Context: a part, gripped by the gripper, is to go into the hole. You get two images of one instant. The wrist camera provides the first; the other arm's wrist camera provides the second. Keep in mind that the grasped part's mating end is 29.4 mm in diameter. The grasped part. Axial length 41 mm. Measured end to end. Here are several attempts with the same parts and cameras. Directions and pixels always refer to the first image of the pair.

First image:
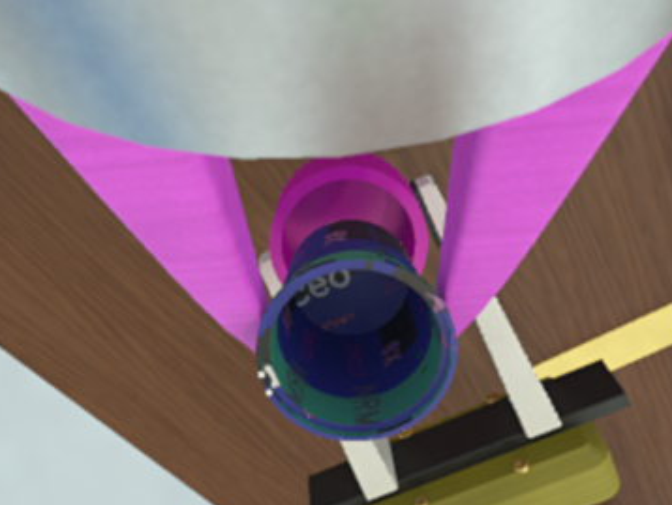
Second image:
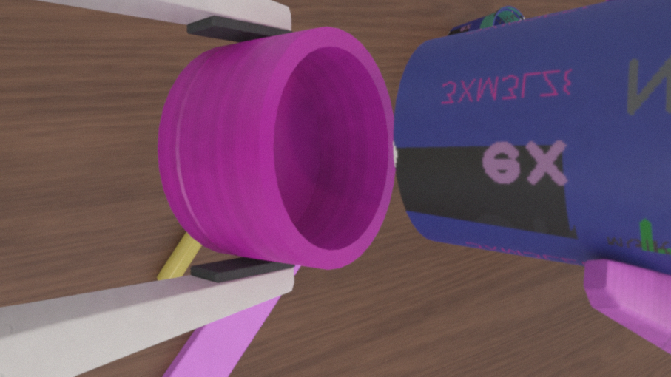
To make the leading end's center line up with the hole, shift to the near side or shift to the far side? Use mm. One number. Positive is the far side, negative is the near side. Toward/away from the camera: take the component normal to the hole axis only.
-2.3

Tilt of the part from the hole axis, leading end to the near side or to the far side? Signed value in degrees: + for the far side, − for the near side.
0
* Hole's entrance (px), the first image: (348, 246)
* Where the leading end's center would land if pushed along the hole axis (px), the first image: (348, 255)

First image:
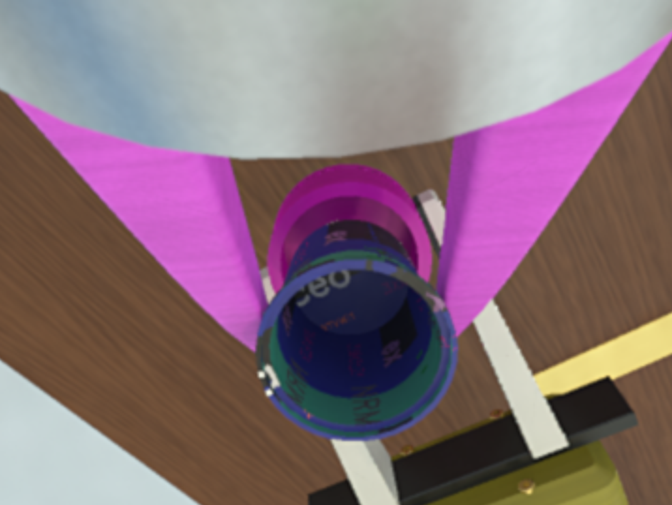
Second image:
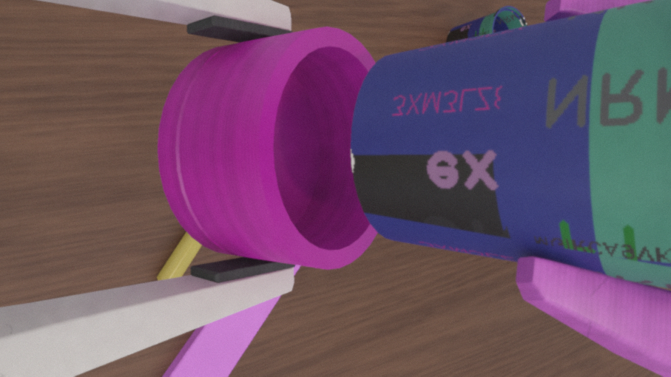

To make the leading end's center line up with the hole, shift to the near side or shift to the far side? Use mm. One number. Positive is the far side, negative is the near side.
0.0

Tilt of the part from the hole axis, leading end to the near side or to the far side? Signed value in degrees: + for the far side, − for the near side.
0
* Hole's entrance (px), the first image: (349, 264)
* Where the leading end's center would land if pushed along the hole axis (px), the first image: (349, 264)

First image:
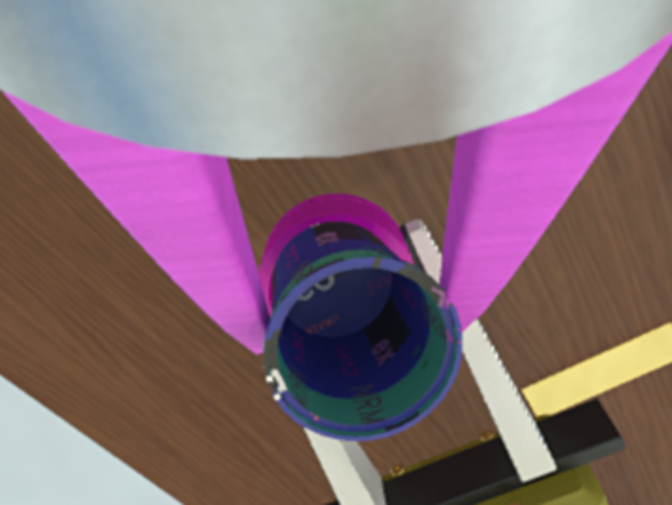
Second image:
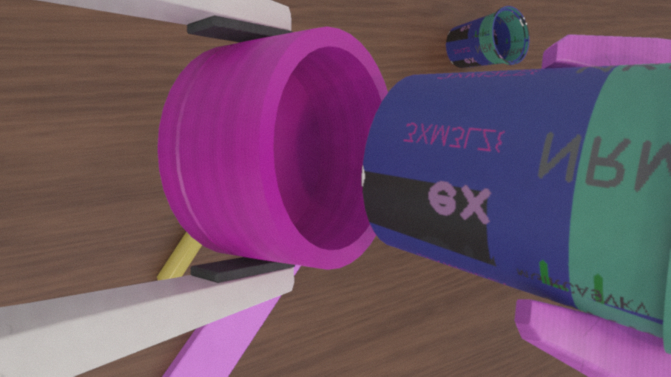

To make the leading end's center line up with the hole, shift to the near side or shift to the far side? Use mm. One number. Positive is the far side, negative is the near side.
7.2

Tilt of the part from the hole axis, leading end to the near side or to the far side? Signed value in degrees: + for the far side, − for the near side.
1
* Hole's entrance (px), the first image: (336, 294)
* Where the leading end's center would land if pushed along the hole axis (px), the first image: (333, 268)

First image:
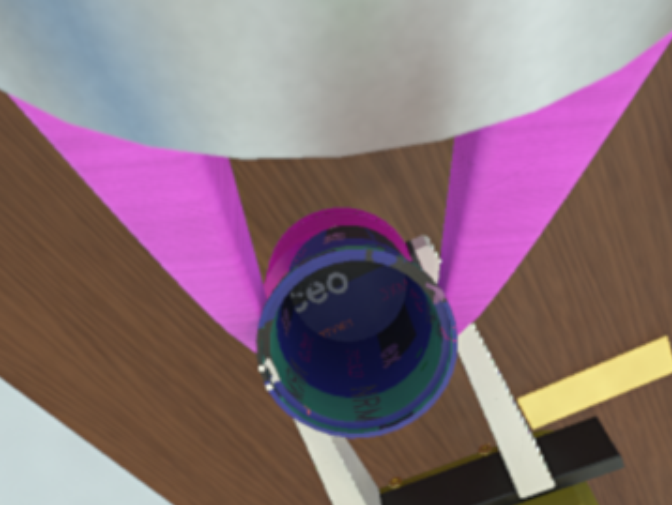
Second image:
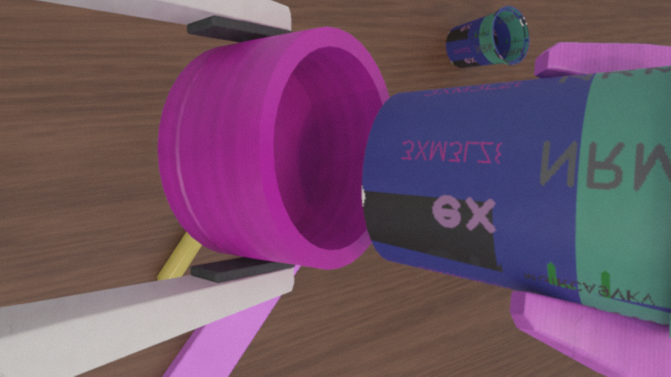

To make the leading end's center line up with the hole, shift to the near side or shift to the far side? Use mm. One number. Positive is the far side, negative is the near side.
9.2

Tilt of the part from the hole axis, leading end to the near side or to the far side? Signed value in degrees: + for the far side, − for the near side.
4
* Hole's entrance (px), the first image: (341, 310)
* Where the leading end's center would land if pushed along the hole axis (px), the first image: (347, 275)

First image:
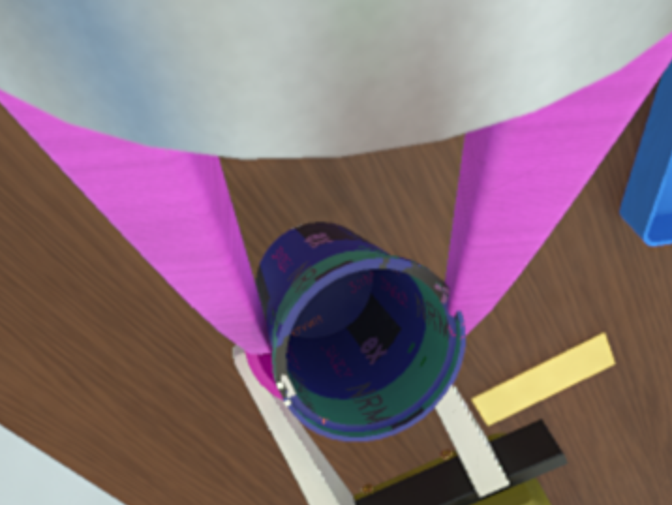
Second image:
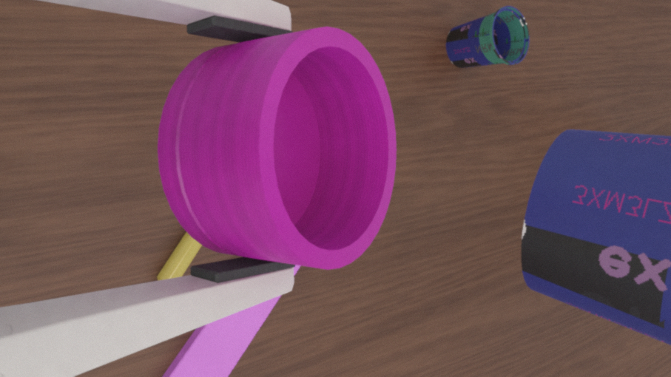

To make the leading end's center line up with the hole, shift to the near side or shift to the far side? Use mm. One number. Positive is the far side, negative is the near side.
29.1
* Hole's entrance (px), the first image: (316, 344)
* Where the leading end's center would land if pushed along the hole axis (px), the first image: (309, 247)

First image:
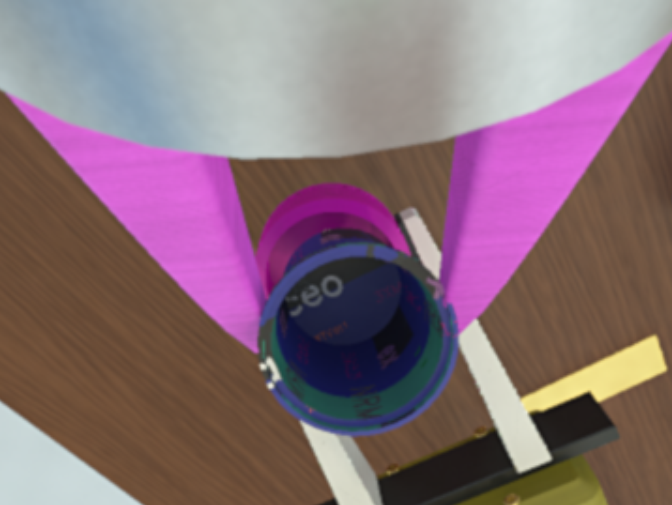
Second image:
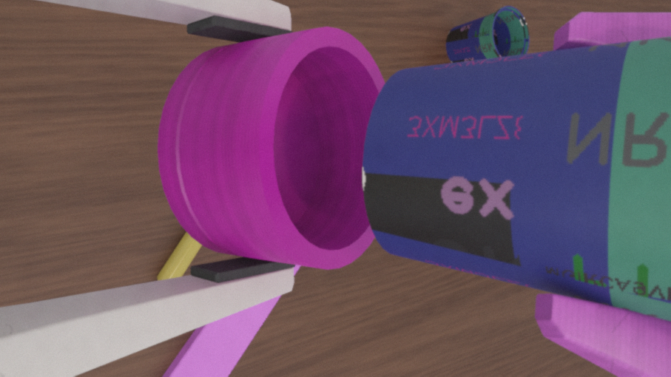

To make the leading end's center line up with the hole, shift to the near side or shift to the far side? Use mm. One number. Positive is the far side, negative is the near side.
1.2

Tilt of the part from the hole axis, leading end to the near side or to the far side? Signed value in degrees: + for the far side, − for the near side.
3
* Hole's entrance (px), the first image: (333, 279)
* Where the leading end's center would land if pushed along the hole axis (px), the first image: (340, 274)
